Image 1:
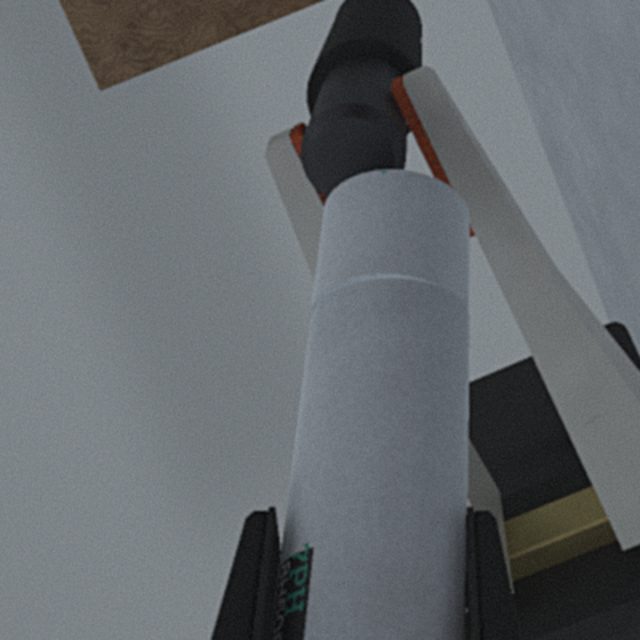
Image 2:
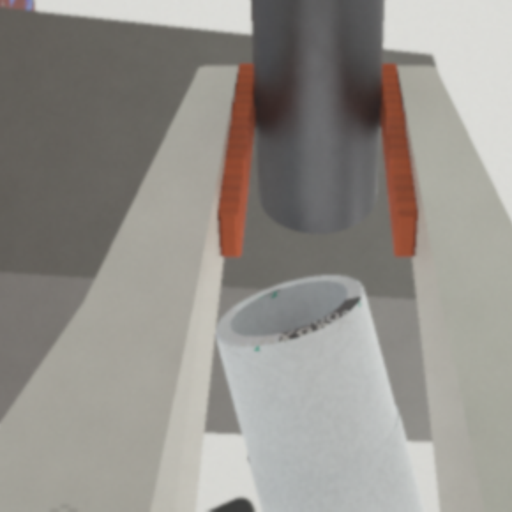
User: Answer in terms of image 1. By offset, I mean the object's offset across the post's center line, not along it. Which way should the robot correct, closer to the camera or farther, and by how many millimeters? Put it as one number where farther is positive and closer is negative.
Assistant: -4.8 mm
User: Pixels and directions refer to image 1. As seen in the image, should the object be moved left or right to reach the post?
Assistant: Left
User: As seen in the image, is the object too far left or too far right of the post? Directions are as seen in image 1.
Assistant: Too far right
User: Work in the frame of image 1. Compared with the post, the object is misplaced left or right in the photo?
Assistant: Right
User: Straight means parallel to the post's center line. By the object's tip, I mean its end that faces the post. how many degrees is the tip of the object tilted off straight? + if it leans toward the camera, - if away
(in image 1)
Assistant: +31.1°
